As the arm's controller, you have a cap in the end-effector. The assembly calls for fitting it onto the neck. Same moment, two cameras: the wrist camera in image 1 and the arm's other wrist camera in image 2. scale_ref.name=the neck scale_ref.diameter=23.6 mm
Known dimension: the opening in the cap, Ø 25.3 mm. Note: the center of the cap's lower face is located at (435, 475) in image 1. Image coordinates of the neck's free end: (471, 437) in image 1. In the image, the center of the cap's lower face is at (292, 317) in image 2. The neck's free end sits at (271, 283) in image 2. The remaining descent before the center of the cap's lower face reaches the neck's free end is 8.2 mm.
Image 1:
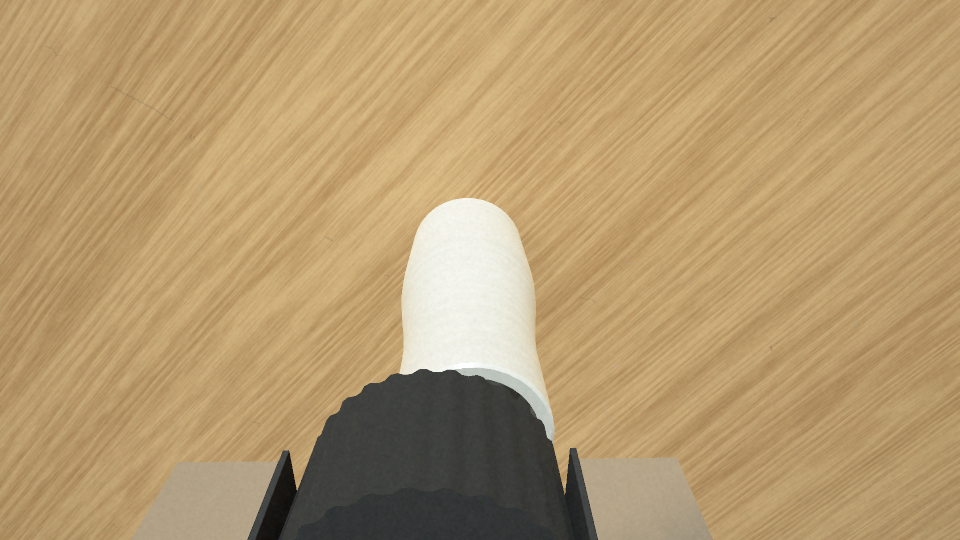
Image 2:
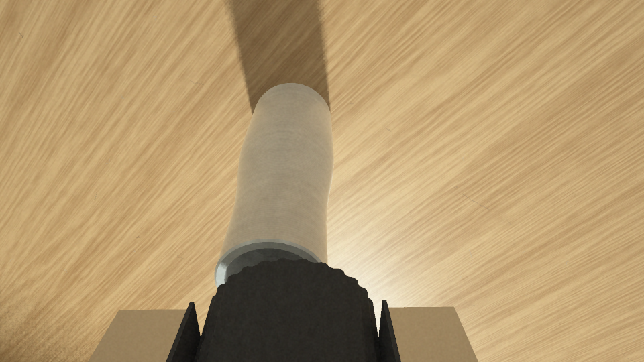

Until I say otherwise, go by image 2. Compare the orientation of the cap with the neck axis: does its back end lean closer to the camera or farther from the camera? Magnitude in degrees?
0 degrees
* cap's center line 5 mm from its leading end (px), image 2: (291, 341)
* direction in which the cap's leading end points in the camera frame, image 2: [-0.01, -0.54, 0.84]
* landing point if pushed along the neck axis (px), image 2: (294, 284)
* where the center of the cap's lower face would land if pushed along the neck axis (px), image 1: (437, 435)
